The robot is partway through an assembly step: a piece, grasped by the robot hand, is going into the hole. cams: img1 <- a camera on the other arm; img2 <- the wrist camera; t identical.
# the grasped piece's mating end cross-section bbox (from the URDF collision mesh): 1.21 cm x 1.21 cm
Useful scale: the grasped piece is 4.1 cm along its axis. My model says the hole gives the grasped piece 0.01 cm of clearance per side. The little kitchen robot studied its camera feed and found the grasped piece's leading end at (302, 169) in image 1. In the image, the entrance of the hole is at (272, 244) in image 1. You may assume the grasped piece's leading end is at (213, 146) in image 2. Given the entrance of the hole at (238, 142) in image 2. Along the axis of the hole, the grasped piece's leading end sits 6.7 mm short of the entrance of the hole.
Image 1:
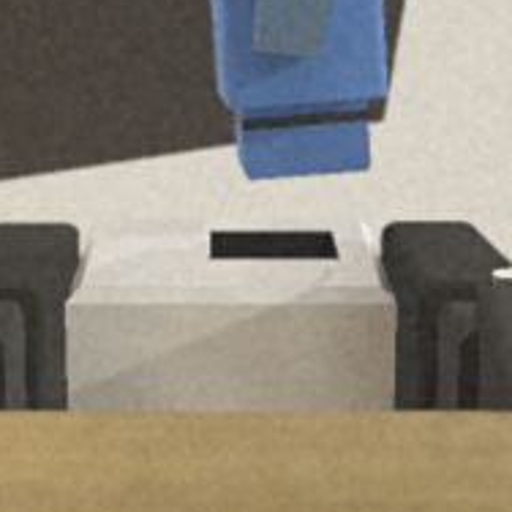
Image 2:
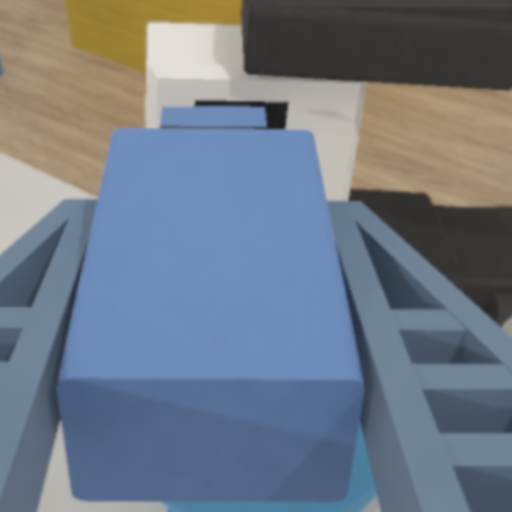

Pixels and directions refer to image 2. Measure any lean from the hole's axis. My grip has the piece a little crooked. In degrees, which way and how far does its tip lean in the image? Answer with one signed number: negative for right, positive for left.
-4.9°
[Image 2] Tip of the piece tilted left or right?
Right
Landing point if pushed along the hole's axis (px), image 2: (209, 121)
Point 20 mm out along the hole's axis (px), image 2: (256, 232)
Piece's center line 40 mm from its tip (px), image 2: (210, 431)
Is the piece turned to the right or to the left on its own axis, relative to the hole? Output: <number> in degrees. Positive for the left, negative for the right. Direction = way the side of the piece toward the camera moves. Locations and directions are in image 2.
3.2
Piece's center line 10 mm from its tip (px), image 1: (296, 67)
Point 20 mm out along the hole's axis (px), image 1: (273, 39)
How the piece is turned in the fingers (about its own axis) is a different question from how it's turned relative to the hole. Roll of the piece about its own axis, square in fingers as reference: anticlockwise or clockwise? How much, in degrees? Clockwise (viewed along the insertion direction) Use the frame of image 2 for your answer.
0.0°
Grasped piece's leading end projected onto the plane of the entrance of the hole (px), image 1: (302, 234)
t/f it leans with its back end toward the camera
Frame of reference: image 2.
false
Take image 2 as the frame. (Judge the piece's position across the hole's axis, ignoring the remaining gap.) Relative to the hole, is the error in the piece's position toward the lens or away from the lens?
Toward the lens
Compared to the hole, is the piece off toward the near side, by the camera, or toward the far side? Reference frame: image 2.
Toward the near side, 3.8 mm.
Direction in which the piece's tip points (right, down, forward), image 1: [0.08, 0.98, 0.17]
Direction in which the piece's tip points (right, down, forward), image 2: [0.00, -0.51, 0.86]
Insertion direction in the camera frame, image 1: [0.01, 0.97, 0.24]
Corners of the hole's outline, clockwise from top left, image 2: (194, 99), (289, 101), (279, 182), (189, 181)
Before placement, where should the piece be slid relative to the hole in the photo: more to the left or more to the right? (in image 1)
It should be slid more to the left.
